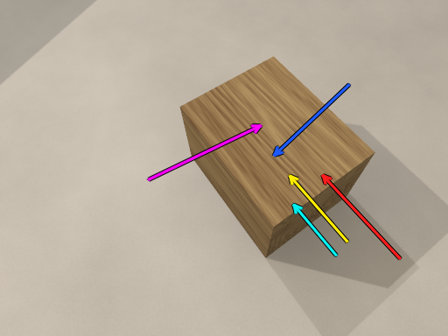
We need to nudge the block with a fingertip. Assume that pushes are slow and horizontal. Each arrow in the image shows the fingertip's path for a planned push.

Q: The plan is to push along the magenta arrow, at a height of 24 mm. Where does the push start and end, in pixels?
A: From [149, 179] to [260, 126]

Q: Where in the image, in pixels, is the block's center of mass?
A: [269, 155]

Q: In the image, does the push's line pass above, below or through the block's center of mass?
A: Above it

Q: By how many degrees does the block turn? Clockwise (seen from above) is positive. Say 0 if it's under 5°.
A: 37
